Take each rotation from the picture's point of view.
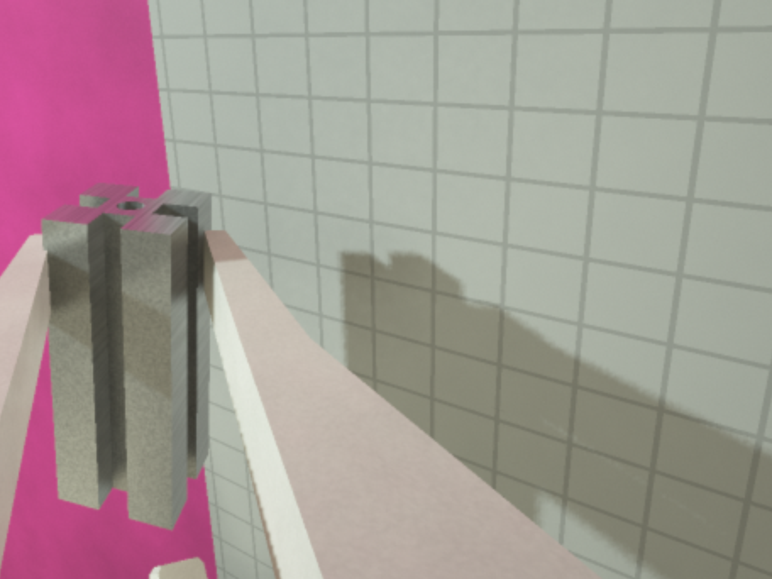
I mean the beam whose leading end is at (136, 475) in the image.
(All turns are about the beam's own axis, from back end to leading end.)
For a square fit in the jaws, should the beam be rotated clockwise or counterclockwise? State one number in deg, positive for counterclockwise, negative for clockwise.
23
